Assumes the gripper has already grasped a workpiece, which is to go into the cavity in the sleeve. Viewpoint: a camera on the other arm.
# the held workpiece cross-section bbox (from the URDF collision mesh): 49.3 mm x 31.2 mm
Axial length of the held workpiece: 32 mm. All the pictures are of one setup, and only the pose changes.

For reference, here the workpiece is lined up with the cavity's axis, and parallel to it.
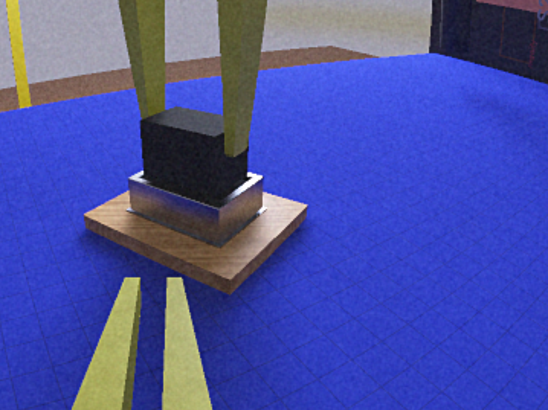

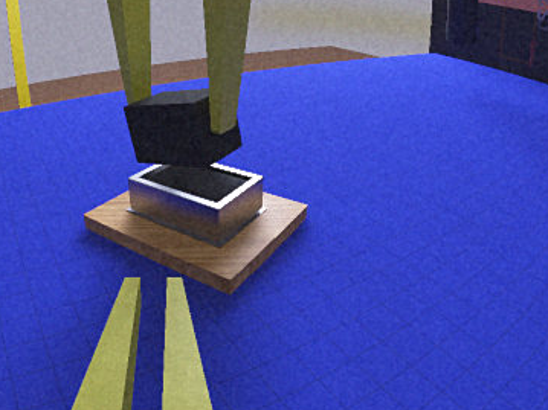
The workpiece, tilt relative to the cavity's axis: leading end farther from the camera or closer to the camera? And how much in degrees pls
closer, 5°

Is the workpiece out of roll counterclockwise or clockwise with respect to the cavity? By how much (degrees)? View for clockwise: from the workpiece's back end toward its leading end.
clockwise, 2°

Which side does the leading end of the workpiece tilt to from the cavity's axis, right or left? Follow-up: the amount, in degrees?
right, 10°

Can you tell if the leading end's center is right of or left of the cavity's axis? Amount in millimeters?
left, 3.1 mm

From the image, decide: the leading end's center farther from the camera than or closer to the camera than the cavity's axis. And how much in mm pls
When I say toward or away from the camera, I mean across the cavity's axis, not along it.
closer, 4.3 mm
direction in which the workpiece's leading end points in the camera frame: [0.21, 0.93, 0.30]

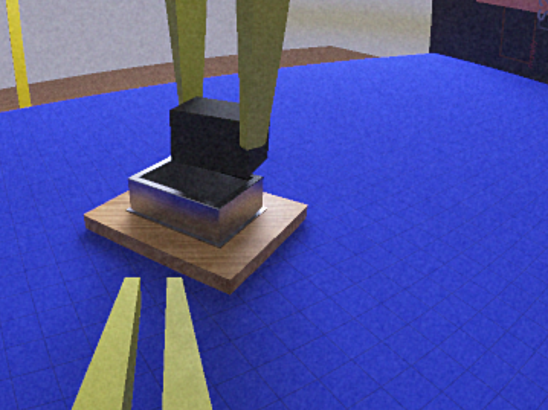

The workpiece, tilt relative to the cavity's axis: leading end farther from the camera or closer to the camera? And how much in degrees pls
farther, 1°

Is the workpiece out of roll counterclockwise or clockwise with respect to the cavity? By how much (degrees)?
counterclockwise, 8°

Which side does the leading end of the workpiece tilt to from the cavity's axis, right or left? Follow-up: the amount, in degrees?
left, 1°

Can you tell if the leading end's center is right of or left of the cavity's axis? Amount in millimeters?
right, 14.3 mm

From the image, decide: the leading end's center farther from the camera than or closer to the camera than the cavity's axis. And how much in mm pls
farther, 20.1 mm
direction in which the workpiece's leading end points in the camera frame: [0.02, 0.91, 0.41]

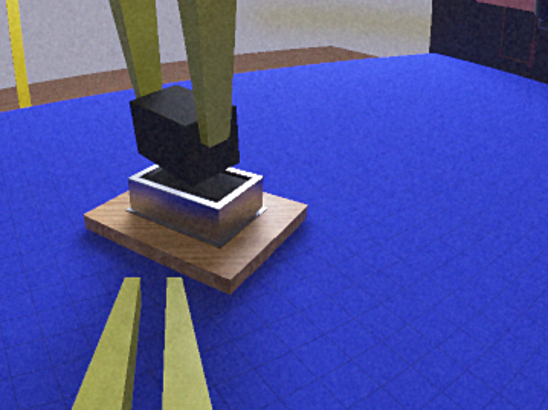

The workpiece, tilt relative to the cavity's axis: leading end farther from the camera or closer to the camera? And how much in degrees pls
farther, 6°

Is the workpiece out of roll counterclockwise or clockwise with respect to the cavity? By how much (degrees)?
clockwise, 15°

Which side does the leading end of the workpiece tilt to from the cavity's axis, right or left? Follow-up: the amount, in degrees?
right, 4°

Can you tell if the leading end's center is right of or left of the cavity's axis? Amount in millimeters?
left, 4.2 mm

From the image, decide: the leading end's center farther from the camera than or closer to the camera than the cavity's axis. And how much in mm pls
closer, 5.5 mm
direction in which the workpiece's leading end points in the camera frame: [0.12, 0.86, 0.49]

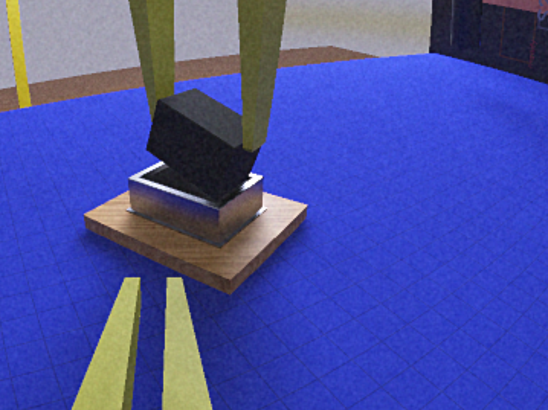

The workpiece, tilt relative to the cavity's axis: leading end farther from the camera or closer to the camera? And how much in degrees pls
farther, 12°

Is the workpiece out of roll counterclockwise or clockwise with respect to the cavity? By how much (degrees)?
clockwise, 1°

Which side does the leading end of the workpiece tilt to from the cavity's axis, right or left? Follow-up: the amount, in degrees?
left, 16°

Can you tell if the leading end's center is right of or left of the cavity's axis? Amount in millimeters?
right, 1.1 mm

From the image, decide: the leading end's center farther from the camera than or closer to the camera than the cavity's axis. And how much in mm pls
closer, 2.3 mm
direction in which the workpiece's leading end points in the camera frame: [-0.23, 0.79, 0.57]

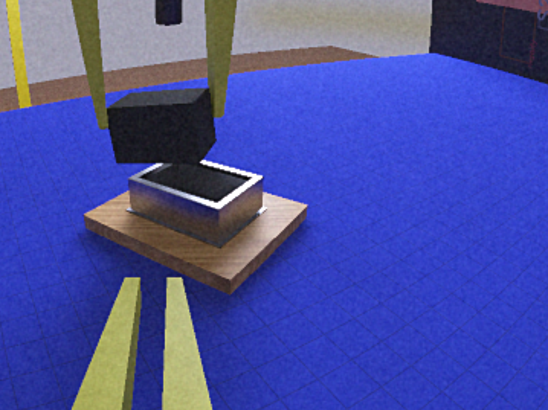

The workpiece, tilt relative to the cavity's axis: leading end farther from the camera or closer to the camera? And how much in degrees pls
closer, 1°

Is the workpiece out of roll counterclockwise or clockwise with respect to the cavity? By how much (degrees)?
counterclockwise, 19°

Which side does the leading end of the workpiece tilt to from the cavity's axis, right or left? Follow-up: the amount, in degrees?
right, 6°

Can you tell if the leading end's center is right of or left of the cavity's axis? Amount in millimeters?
left, 15.1 mm

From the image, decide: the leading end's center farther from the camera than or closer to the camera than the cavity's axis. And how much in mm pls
farther, 7.2 mm
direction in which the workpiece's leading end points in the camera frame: [0.15, 0.91, 0.37]

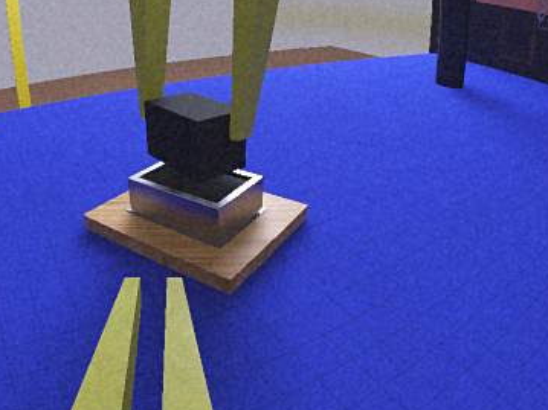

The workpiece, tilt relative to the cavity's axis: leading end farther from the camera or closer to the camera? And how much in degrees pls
0°

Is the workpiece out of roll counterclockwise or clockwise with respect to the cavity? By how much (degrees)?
clockwise, 17°

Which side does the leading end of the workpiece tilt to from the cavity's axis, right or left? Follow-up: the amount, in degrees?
0°

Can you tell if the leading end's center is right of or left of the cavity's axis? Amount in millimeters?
0.0 mm

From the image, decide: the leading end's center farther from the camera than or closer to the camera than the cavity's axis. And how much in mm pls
farther, 2.5 mm
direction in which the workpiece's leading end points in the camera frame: [0.04, 0.92, 0.40]

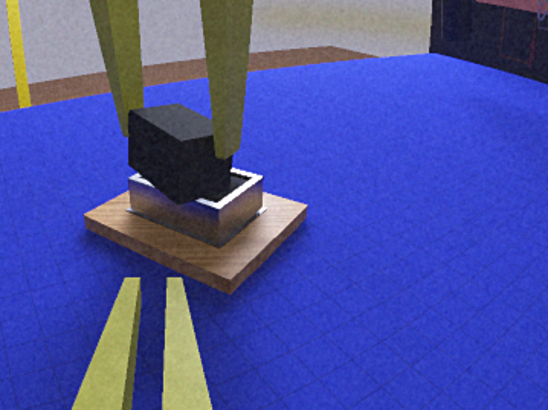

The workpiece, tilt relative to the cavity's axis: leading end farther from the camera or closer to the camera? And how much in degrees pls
farther, 1°

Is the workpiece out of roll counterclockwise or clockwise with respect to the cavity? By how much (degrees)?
clockwise, 18°

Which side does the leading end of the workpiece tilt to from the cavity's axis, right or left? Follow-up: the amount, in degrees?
left, 5°

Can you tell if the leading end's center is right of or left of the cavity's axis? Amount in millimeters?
left, 10.2 mm

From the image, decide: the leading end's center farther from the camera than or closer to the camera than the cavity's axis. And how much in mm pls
closer, 14.0 mm
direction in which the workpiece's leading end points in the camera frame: [-0.05, 0.91, 0.41]
